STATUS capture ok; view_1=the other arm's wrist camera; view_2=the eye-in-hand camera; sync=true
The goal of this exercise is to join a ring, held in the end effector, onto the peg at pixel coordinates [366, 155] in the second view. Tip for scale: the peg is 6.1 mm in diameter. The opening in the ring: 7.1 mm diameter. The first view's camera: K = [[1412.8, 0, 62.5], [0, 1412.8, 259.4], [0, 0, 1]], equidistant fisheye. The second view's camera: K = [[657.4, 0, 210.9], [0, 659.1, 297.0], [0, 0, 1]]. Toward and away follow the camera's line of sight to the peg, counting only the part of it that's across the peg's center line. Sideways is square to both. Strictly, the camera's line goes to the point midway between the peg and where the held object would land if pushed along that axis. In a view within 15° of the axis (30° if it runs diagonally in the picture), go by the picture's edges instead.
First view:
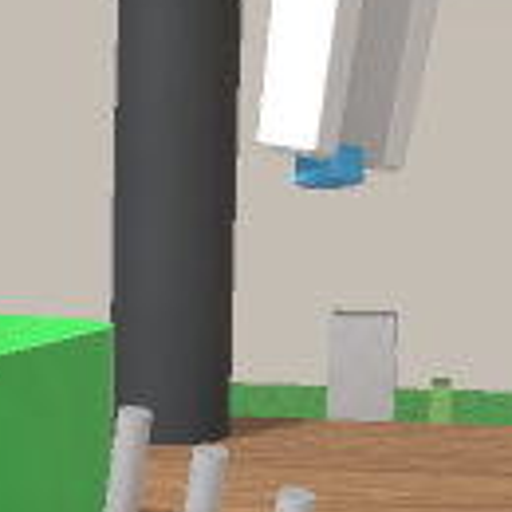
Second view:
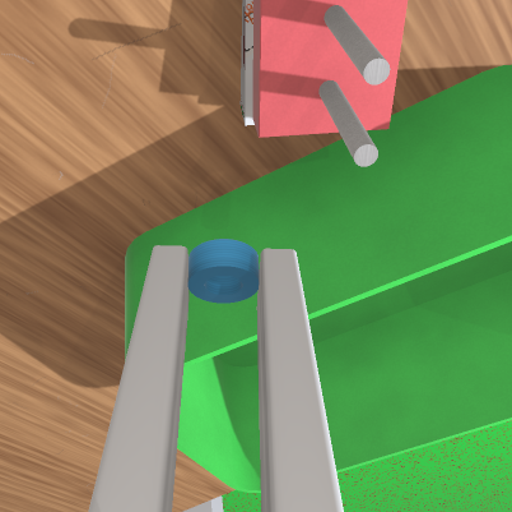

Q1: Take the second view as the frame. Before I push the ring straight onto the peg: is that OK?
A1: No. Swing the ring's tail end 12 degrees right and 18 degrees towards the camera, pivoting on its leading end. Move the ring 35.9 mm right and 16.2 mm away from the camera. Then push it straight on.
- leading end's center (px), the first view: (330, 183)
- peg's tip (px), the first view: (135, 411)
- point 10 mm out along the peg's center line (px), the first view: (142, 358)
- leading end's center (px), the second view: (223, 258)
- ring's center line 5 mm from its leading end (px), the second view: (223, 280)
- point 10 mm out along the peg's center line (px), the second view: (377, 175)
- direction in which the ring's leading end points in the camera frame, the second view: [0.01, -0.87, 0.50]
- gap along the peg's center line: 42.6 mm
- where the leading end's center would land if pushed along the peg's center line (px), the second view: (207, 155)
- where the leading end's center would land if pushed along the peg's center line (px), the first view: (297, 395)
